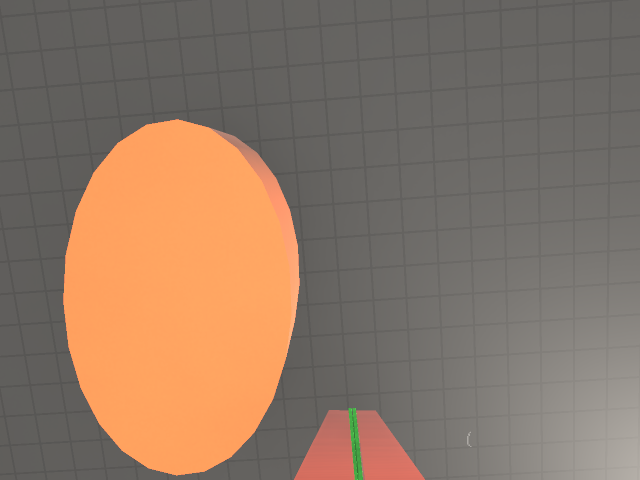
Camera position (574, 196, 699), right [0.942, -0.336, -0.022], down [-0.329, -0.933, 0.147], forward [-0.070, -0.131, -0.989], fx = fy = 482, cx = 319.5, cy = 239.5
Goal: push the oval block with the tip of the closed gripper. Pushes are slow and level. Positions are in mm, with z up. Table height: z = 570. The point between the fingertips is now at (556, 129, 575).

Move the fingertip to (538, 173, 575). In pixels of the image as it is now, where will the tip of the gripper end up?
(232, 296)

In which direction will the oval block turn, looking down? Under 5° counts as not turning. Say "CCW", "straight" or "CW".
straight
